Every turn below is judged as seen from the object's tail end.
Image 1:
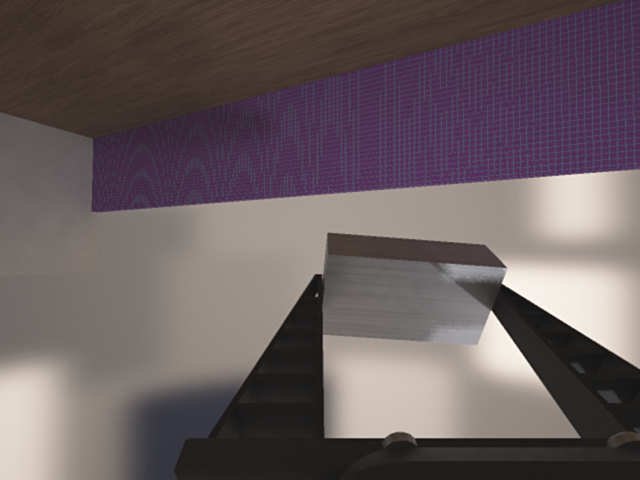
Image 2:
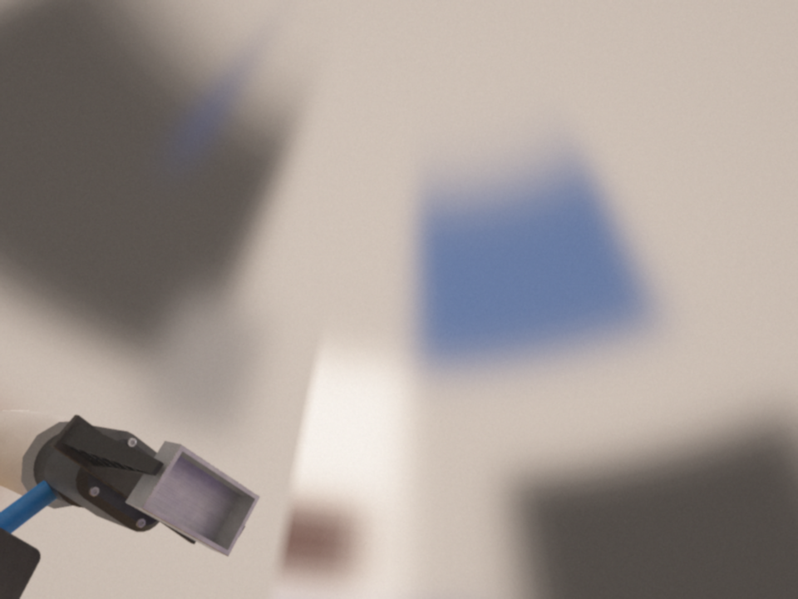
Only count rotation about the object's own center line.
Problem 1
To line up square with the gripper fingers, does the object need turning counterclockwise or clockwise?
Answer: counterclockwise
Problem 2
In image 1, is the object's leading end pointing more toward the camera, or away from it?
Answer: away
